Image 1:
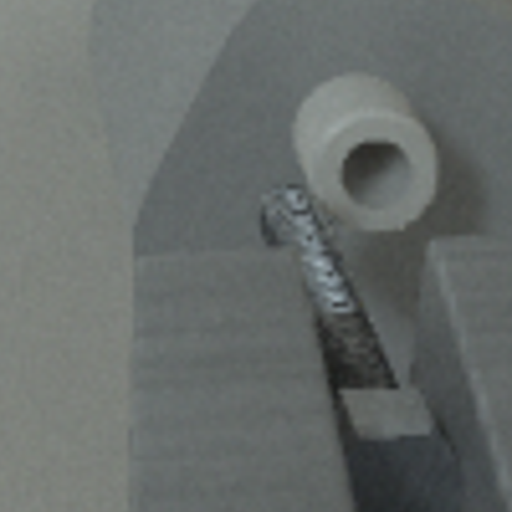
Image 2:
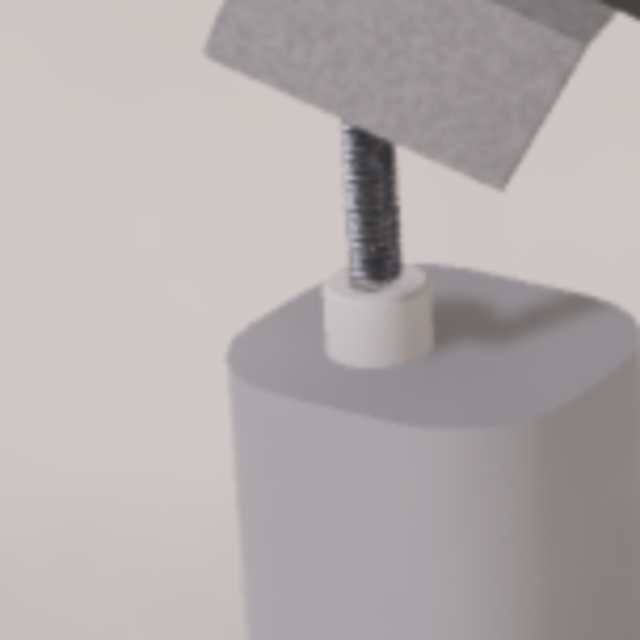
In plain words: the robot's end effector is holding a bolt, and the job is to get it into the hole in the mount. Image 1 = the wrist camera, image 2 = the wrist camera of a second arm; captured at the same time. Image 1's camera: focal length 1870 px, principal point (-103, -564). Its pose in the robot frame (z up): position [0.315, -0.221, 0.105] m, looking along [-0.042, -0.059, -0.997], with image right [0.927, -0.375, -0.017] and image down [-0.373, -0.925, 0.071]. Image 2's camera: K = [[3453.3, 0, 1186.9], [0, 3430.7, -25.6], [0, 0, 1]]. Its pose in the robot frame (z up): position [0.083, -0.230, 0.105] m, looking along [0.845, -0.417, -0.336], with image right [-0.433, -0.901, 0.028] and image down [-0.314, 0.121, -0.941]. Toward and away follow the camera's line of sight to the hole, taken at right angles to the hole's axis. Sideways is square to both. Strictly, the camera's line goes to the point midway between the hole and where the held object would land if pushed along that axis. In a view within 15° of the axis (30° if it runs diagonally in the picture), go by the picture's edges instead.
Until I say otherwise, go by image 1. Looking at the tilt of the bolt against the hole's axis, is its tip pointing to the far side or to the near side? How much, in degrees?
0°
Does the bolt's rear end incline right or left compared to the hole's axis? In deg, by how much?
0°
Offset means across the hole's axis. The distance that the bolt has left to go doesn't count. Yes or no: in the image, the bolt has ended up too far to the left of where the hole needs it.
Yes
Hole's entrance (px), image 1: (376, 174)
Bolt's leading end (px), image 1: (290, 213)
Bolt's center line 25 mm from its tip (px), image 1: (391, 477)
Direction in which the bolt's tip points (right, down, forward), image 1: [0.02, -0.07, 1.00]
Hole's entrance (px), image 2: (376, 279)
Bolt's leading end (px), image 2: (376, 276)
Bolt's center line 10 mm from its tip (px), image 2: (368, 150)
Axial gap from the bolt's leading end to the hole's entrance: 2.9 mm
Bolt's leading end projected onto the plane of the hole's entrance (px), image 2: (378, 312)
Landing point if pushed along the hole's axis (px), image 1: (280, 190)
